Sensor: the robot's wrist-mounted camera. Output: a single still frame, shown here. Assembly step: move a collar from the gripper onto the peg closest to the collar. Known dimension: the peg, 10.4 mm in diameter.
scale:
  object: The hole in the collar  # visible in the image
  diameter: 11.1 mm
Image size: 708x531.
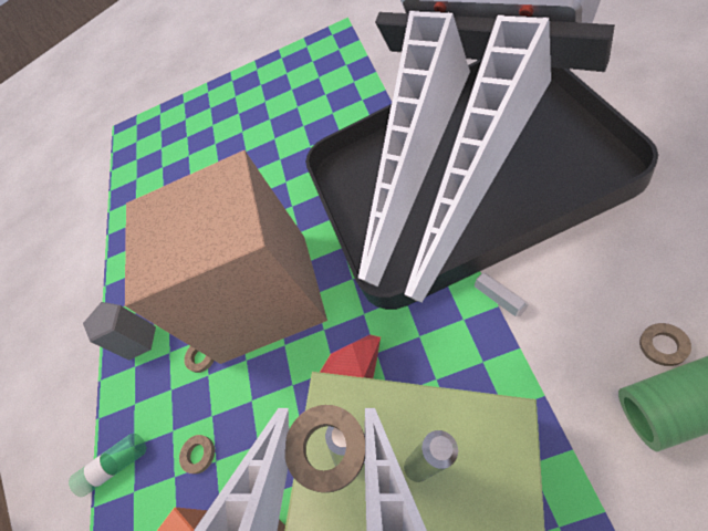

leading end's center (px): (327, 448)
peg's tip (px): (342, 435)
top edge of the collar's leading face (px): (328, 407)
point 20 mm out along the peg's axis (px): (341, 422)
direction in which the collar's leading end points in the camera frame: [0.11, 0.48, 0.87]
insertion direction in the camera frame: [0.00, 0.48, 0.88]
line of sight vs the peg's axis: 8.7 degrees
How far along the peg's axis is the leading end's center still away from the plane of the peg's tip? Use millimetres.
Hard to tell when looking along the axis: roughly 8 to 23 mm. A side view would settle it.
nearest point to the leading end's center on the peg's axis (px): (342, 428)
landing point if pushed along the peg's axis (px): (329, 454)
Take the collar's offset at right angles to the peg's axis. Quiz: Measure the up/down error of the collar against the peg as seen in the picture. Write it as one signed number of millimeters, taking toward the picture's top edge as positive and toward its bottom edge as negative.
-5 mm
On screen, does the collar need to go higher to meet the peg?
Yes
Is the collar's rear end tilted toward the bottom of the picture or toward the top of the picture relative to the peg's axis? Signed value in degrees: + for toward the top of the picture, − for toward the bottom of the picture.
-0.2
